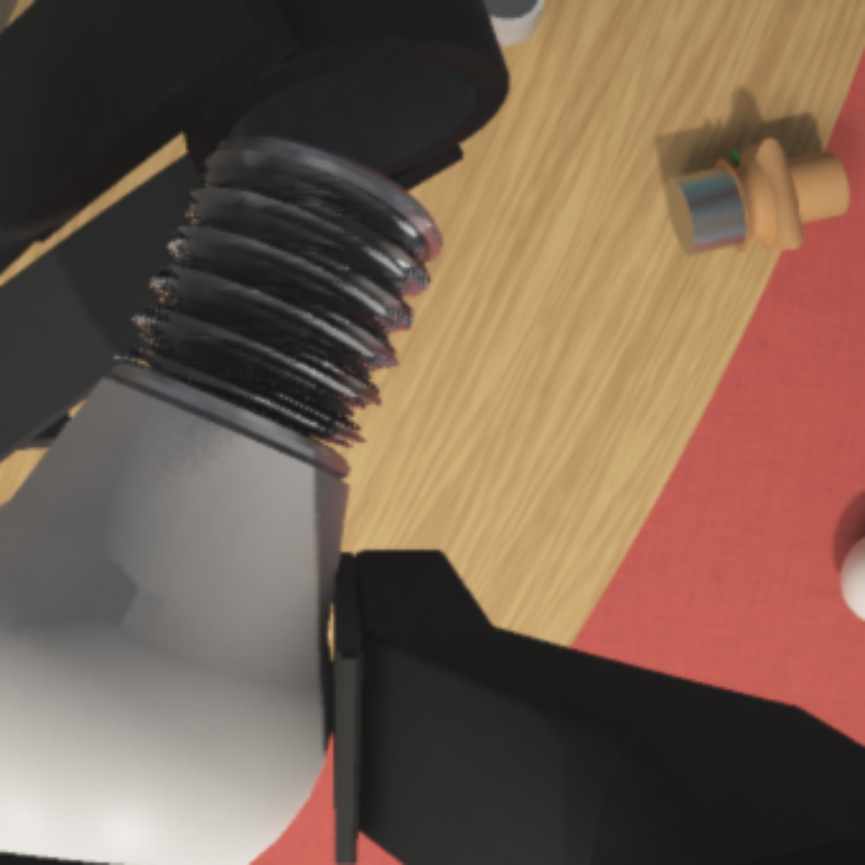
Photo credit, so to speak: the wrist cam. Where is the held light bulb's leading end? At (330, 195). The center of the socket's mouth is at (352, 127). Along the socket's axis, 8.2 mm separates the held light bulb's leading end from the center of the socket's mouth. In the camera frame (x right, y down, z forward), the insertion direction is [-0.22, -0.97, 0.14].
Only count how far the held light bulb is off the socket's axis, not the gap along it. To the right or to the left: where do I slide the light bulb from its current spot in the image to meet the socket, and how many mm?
To the right, 4 mm
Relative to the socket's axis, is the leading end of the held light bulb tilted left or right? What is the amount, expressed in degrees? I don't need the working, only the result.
right, 35°
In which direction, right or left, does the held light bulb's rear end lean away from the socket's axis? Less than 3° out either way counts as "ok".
left
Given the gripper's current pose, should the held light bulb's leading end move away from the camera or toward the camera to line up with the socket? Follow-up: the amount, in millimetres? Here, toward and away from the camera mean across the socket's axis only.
away, 3 mm
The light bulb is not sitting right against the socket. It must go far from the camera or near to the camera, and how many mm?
Far from the camera, by 3 mm.
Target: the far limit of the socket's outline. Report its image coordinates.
(360, 171)
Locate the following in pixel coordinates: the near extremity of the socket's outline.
(340, 69)
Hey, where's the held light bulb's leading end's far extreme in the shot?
(338, 234)
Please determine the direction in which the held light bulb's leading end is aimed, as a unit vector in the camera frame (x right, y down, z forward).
[0.39, -0.91, 0.13]
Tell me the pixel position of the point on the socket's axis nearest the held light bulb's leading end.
(369, 196)
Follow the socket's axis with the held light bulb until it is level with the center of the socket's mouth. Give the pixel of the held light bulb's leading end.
(312, 124)
